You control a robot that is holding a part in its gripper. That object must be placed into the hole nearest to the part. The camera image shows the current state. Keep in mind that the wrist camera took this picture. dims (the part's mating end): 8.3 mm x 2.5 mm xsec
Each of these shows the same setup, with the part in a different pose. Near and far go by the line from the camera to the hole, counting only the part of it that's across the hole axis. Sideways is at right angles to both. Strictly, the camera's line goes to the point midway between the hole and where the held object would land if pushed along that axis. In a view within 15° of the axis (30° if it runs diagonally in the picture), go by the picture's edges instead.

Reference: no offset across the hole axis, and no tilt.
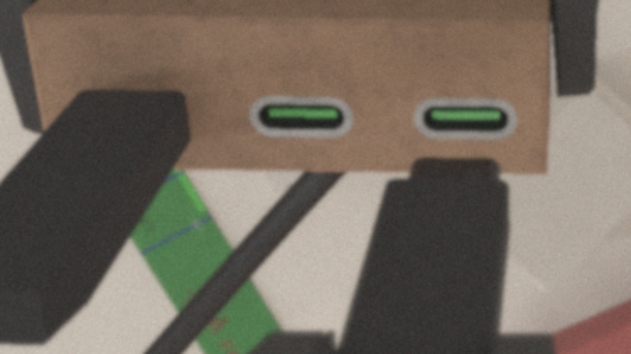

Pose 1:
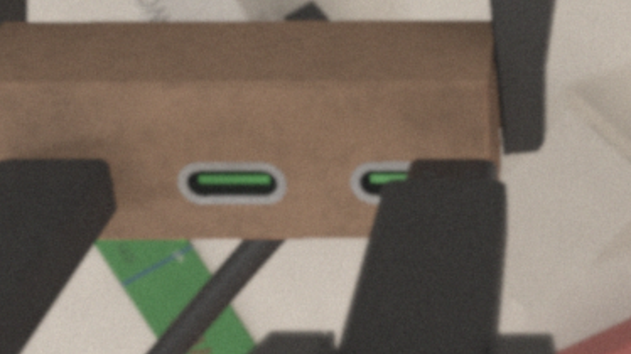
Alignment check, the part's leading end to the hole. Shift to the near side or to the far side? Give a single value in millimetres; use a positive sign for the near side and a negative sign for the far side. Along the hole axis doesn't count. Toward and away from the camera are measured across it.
-3.9
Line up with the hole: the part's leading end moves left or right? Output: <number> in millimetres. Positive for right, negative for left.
-4.1
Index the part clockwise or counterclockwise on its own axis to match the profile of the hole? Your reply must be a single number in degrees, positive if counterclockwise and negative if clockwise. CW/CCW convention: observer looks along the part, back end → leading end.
+1
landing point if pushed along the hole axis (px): (455, 156)
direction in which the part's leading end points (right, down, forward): [-0.01, -0.42, 0.91]

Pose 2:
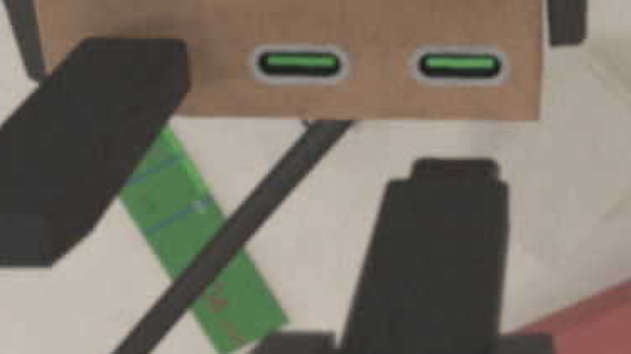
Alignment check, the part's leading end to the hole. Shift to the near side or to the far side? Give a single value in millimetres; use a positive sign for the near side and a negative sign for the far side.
+3.3
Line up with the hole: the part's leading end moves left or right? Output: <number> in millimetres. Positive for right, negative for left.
-1.6
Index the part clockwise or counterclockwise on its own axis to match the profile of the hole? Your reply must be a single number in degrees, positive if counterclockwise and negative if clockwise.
0
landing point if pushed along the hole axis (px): (469, 97)
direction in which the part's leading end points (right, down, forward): [0.00, -0.42, 0.91]

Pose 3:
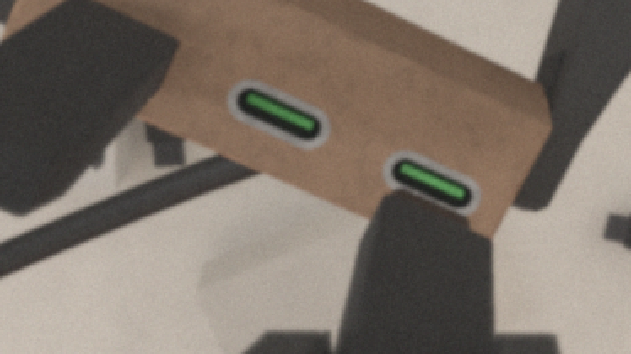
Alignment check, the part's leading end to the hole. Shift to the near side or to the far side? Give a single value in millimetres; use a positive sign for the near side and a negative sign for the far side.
-0.1
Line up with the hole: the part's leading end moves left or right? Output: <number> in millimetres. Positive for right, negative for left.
0.0
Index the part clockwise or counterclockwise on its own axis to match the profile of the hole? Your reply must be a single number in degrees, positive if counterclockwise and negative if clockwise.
0
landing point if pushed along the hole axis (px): (432, 182)
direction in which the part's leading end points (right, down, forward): [-0.08, -0.28, 0.96]

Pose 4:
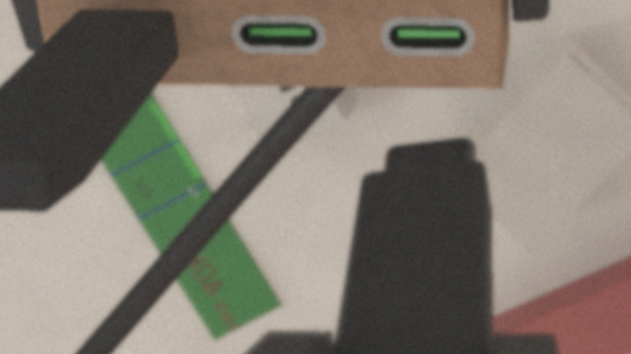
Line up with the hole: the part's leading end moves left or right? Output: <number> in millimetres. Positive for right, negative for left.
-3.2
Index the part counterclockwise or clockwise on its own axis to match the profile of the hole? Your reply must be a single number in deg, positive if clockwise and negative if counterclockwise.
+7
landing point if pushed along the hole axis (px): (456, 43)
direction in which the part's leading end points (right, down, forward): [-0.06, -0.47, 0.88]

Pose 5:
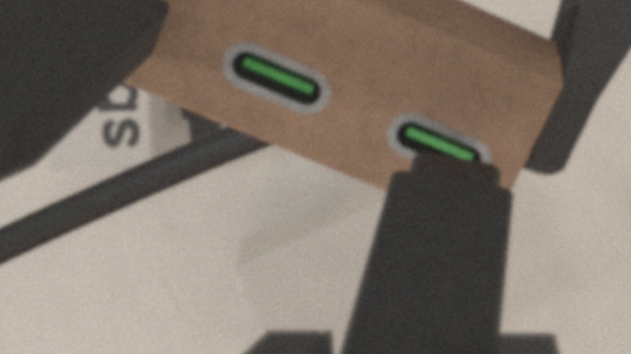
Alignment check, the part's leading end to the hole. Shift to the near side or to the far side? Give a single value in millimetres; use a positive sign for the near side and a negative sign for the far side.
+0.3
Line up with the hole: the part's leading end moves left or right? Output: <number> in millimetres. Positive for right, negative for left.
-1.9
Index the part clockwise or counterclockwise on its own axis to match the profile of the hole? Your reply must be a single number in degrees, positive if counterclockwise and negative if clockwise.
-15
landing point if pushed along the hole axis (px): (458, 153)
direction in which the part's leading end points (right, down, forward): [0.00, -0.42, 0.91]

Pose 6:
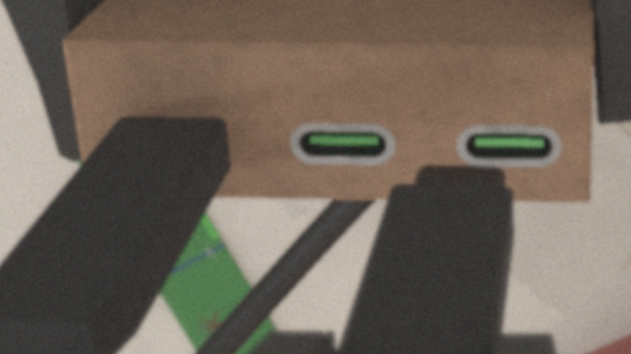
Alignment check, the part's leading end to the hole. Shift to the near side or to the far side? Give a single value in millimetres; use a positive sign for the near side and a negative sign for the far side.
-0.1
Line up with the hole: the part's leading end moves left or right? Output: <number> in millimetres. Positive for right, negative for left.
+4.0
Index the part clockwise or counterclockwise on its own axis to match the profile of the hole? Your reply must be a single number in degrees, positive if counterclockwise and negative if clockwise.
0
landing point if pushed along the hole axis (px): (468, 139)
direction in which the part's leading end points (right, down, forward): [0.01, -0.39, 0.92]

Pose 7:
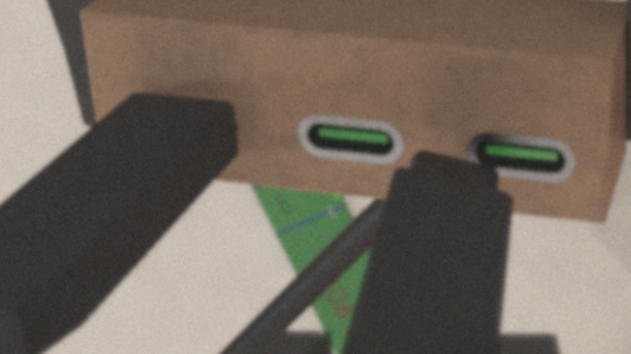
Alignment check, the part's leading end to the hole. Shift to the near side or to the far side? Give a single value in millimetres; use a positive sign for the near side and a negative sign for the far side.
+3.0
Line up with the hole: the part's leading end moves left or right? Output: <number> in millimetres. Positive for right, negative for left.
+4.8
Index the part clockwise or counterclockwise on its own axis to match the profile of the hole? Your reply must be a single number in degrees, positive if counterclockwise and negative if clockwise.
+14
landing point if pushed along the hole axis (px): (461, 158)
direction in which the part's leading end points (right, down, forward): [0.00, -0.42, 0.91]
